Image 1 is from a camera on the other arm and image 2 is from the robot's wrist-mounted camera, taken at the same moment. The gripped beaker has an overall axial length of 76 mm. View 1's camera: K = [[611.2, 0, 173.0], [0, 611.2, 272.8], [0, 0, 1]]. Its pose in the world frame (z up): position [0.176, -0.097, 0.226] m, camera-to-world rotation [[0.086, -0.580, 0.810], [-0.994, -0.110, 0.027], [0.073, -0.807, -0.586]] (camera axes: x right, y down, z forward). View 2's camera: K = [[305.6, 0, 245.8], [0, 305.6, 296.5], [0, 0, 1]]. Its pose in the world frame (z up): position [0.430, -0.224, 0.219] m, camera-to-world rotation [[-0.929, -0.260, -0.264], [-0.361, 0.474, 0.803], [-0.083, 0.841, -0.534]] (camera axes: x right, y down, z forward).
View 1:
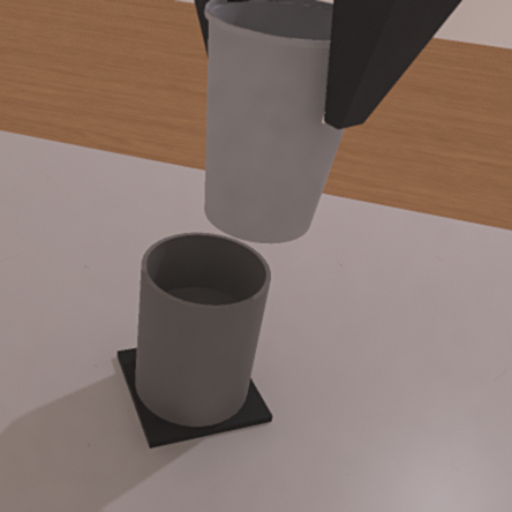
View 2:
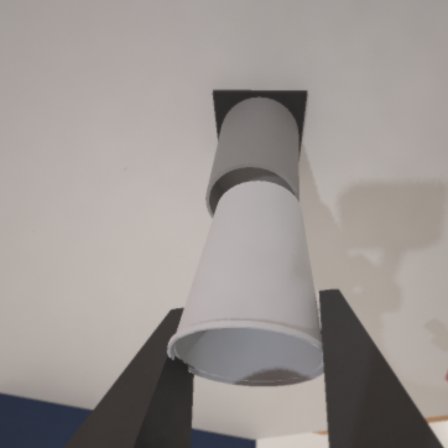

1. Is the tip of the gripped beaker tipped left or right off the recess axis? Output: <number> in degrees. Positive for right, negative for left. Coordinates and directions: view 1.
0
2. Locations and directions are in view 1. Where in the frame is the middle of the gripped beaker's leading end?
(257, 213)
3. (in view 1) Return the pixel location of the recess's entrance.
(206, 267)
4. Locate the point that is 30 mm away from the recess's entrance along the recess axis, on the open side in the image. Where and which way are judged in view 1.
(214, 206)
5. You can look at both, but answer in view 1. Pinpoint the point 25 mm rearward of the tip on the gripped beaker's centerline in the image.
(267, 157)
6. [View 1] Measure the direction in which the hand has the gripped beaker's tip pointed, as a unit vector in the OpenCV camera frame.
[-0.08, 0.80, 0.59]
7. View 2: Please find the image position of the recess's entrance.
(252, 205)
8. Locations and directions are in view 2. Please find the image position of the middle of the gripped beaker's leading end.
(258, 217)
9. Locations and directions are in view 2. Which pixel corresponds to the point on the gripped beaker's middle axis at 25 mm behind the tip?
(255, 255)
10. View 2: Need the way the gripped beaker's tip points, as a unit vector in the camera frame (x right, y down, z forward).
[0.08, -0.84, 0.54]
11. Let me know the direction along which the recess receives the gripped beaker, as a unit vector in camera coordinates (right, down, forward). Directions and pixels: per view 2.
[0.08, -0.84, 0.53]
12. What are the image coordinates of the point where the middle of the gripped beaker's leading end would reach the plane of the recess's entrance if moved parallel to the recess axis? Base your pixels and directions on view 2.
(262, 182)
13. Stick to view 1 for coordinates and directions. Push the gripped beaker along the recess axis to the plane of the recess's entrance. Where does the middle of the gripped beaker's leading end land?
(247, 270)
